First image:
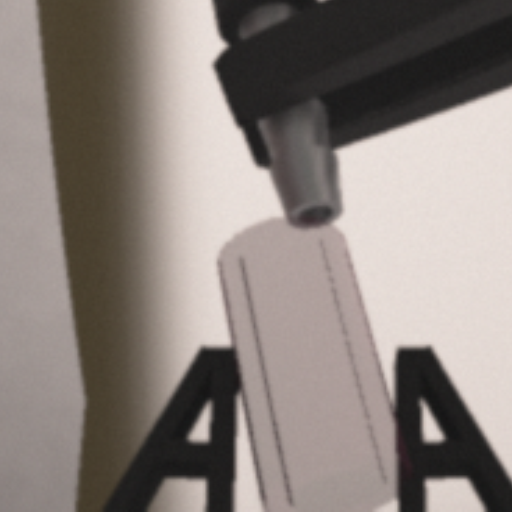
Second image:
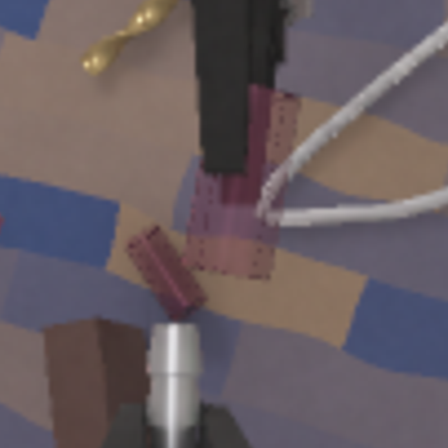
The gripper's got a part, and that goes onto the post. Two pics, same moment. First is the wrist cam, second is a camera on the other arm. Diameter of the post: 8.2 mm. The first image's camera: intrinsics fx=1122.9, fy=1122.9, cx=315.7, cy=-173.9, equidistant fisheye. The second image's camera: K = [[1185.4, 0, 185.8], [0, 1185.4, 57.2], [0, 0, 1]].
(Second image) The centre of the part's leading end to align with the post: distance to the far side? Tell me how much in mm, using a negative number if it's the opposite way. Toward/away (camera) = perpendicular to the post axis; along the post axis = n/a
-3.9
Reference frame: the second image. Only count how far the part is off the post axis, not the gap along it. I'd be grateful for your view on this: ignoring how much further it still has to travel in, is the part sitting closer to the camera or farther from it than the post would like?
farther
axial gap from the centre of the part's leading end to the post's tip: 7.5 mm
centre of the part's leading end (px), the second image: [225, 272]
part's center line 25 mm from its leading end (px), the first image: [331, 467]
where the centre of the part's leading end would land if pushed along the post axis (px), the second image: [225, 324]
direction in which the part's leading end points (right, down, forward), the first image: [-0.19, -0.51, 0.84]
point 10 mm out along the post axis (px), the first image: [334, 293]
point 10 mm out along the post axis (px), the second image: [176, 255]
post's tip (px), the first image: [315, 214]
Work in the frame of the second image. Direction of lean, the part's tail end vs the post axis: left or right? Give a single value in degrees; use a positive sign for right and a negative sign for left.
10
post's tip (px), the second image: [175, 325]
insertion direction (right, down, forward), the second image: [-0.01, 0.99, -0.16]
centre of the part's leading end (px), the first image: [282, 254]
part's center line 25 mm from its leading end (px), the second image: [254, 108]
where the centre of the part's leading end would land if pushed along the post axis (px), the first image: [268, 193]
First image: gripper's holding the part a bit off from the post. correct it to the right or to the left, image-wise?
to the right
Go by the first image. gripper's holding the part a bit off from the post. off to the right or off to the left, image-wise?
to the left
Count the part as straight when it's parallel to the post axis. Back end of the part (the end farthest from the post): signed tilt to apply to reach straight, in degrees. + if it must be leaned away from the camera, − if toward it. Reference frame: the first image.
10°
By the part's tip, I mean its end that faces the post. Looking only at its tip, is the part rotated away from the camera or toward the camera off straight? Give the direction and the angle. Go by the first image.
Away from the camera, 10°
